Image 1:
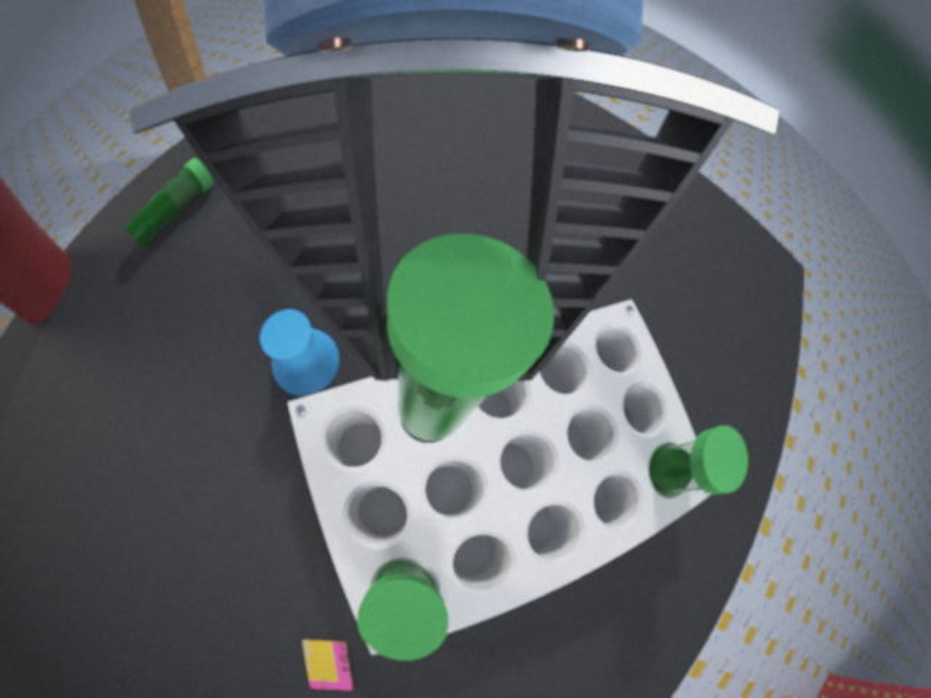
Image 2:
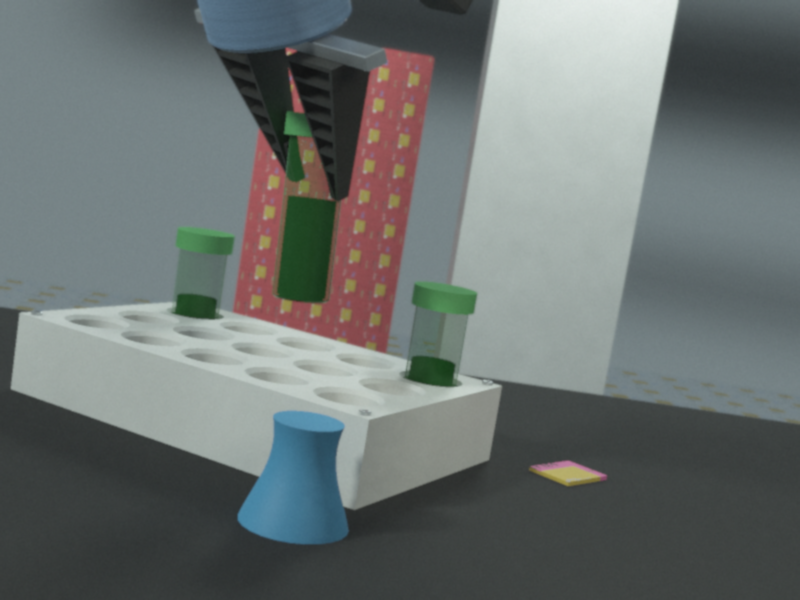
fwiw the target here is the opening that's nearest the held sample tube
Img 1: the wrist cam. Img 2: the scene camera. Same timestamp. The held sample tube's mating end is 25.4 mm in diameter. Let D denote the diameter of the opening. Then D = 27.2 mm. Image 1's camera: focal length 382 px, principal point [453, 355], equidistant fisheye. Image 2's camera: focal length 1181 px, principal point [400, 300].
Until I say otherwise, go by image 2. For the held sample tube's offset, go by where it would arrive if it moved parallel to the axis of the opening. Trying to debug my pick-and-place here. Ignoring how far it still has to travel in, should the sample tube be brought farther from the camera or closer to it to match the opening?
Closer
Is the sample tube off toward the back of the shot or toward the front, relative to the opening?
Toward the back
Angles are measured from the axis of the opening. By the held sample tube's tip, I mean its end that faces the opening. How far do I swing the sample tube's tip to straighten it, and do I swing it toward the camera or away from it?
2°, away from the camera
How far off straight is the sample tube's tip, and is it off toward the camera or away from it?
2°, toward the camera
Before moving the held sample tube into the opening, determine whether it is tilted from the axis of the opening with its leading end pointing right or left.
Right
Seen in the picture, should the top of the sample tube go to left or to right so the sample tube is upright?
right
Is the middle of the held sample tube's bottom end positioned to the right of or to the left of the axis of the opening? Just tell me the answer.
Right
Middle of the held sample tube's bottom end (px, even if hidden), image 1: [431, 407]
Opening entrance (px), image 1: [428, 414]
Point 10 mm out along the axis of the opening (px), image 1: [429, 409]
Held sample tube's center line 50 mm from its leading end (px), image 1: [449, 360]
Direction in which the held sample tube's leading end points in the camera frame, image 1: [-0.15, 0.36, 0.92]
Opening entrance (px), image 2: [279, 375]
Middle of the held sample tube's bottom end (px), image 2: [300, 299]
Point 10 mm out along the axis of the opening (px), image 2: [282, 353]
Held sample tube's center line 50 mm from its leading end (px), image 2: [313, 186]
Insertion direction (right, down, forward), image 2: [-0.16, 0.98, 0.14]
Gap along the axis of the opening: 35.0 mm
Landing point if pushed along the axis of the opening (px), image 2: [289, 375]
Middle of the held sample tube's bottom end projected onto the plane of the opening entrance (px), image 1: [427, 424]
